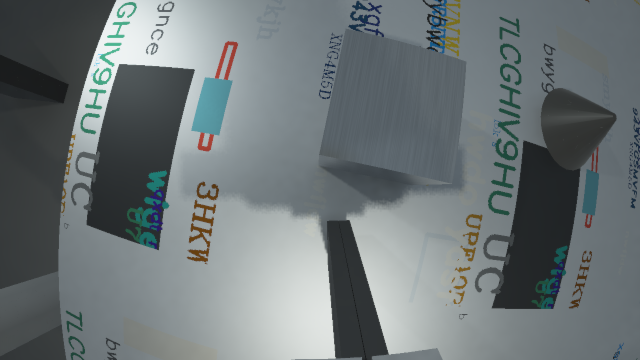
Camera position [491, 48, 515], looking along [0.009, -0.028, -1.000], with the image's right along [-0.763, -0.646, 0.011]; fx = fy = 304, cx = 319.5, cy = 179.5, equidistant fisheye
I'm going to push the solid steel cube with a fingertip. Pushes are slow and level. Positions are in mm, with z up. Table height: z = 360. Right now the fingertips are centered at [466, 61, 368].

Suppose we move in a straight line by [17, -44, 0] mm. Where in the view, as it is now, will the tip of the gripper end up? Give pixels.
[369, 149]

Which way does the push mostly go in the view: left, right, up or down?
up

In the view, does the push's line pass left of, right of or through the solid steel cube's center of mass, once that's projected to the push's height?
Through it

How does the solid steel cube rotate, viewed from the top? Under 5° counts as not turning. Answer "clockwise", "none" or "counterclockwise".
none
